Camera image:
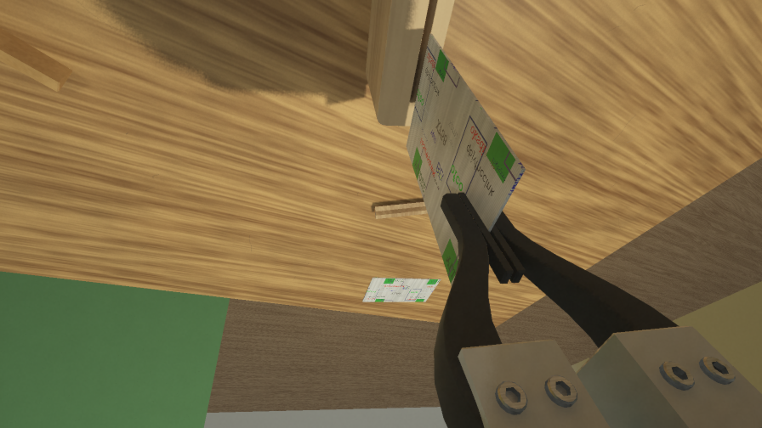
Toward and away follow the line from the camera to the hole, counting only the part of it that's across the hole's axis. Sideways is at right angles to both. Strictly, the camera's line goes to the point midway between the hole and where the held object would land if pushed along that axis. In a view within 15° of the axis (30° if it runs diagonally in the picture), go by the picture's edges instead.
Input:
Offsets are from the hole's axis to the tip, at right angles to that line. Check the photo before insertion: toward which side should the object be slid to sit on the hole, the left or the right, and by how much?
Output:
The right, 14 mm
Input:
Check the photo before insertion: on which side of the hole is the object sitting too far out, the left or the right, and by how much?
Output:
The left, 14 mm
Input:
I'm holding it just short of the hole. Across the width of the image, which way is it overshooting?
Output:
To the left.
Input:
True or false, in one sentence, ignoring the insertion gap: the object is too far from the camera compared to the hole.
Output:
True, it is too far from the camera.
